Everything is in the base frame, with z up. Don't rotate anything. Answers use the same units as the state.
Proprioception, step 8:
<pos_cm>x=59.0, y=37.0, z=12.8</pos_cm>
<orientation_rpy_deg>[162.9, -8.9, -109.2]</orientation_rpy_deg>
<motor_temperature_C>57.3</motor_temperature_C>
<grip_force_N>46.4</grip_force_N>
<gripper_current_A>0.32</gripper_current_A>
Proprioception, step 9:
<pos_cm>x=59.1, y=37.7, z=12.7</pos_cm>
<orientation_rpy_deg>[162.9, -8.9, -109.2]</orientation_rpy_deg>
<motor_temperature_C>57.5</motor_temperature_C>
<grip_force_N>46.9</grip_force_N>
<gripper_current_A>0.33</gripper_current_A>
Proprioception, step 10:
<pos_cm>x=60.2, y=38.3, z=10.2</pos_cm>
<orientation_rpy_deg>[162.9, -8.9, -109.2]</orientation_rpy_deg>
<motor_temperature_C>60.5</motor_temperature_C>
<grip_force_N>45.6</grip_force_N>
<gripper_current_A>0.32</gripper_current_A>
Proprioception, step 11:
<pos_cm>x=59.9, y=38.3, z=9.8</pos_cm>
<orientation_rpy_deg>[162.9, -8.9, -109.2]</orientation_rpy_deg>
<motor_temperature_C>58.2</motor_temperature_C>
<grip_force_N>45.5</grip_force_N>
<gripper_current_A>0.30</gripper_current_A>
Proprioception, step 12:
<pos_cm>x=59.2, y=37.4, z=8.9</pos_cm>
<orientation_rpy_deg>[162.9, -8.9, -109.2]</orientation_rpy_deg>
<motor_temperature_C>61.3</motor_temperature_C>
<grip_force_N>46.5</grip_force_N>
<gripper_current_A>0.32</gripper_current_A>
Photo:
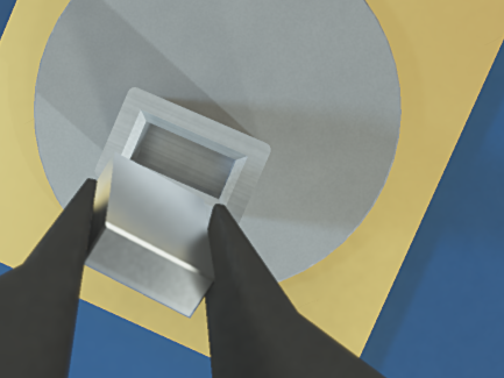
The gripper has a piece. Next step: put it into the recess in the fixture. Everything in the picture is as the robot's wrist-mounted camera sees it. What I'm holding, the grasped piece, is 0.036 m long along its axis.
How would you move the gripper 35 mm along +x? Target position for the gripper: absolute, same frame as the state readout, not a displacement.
x=62.7, y=37.4, z=8.9
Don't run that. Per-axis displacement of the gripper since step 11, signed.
x=-0.7, y=-0.9, z=-0.9
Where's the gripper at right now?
x=59.2, y=37.4, z=8.9
